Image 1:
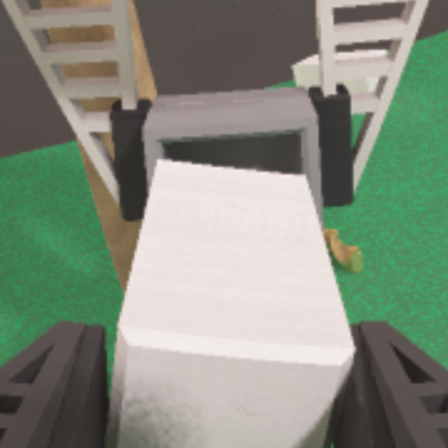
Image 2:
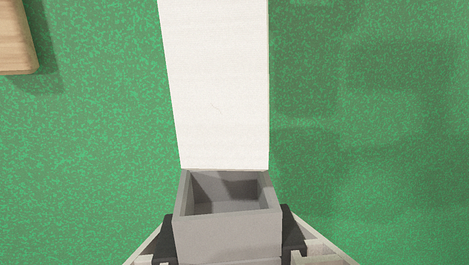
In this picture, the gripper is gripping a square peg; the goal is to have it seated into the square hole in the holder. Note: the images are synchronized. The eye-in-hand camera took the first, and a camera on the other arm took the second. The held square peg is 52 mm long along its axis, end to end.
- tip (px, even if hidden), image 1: (222, 232)
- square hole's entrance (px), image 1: (235, 204)
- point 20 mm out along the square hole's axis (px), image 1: (237, 253)
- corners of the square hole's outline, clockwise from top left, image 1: (161, 144), (300, 134), (307, 260), (173, 269)
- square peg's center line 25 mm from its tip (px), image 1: (222, 310)
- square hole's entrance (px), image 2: (225, 185)
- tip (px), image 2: (230, 153)
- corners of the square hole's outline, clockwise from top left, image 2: (190, 169), (256, 164), (269, 206), (183, 213)
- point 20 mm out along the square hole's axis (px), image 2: (220, 121)
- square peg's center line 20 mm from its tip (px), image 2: (225, 82)
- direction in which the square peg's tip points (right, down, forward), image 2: [0.05, 0.93, 0.38]
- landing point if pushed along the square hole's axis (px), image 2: (232, 184)
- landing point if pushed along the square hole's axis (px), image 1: (222, 208)
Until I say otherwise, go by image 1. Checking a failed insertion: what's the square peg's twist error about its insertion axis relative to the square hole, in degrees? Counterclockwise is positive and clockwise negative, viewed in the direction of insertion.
-11°
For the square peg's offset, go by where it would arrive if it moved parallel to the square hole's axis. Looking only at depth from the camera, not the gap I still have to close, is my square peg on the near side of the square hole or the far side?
It's on the far side.
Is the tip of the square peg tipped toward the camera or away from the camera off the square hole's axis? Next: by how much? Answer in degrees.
1 degree toward
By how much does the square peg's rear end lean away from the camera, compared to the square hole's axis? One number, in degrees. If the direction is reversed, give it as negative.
+1
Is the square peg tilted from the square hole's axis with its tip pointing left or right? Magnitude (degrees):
0 degrees
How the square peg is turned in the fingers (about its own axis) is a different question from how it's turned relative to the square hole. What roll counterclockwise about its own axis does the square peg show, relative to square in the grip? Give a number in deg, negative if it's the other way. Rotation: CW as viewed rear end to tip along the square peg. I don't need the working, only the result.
-7
